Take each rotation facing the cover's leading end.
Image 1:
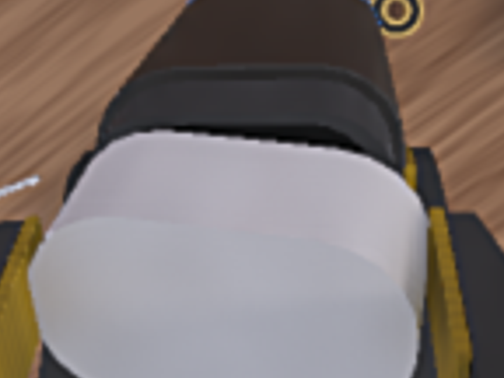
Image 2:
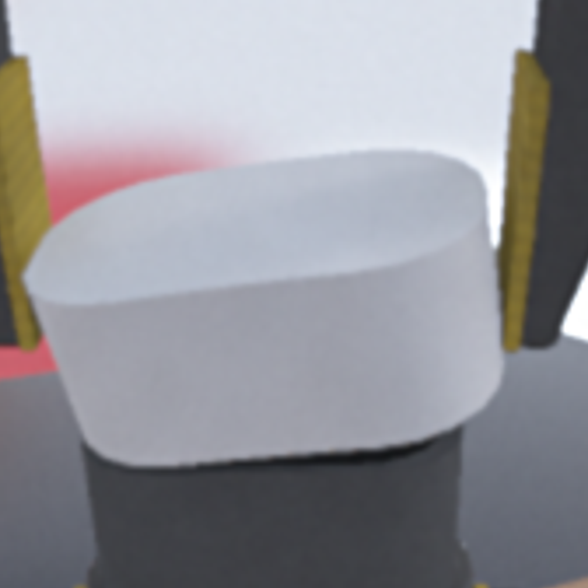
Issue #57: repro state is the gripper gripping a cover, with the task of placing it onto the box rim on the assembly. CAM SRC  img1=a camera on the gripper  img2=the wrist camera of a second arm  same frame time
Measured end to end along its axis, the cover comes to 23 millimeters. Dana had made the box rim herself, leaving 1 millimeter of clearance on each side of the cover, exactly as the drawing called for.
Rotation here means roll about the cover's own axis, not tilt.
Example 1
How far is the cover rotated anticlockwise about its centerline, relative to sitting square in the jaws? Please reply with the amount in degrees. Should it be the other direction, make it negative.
3
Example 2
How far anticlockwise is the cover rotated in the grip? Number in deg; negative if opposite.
3
